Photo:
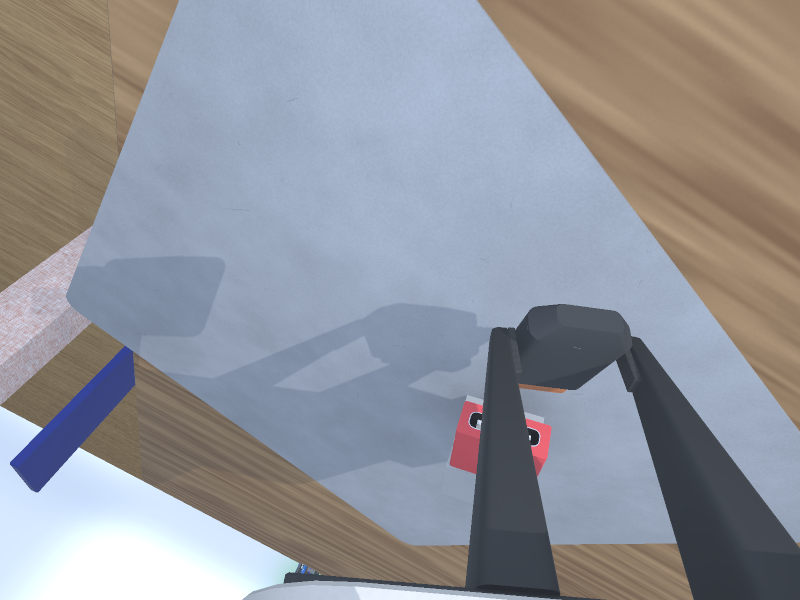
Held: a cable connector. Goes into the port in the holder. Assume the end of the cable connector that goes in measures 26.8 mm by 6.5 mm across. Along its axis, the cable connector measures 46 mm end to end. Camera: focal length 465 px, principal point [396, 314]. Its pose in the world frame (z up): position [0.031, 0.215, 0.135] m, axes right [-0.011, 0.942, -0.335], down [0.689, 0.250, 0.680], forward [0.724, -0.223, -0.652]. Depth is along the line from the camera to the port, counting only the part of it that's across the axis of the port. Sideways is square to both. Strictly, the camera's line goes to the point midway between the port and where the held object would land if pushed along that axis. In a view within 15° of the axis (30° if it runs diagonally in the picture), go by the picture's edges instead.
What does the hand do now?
Swing the cable connector's rear end 12° to the left and 11° away from the viewer, pivoting on its tip. Roll it 16° clockwise, as seen from its rear end. Move the cable connector 2.4 mm to the left and 2.9 mm toward the viewer. Then guide it straight in.

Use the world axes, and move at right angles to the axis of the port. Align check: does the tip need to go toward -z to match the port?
no

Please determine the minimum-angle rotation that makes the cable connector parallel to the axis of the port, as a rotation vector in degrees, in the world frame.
[0, -12, 10]

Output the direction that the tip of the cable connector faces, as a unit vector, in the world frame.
[0.96, -0.18, -0.20]

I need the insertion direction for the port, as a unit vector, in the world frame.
[1.00, 0.00, 0.00]
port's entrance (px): [504, 428]
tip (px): [528, 380]
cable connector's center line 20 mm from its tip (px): [550, 358]
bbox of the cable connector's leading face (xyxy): [491, 368, 565, 393]
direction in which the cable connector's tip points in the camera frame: [-0.11, 0.48, 0.87]
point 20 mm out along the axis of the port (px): [513, 400]

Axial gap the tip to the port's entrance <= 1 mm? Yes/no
no
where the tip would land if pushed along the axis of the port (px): [512, 425]
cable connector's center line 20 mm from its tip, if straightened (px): [541, 344]
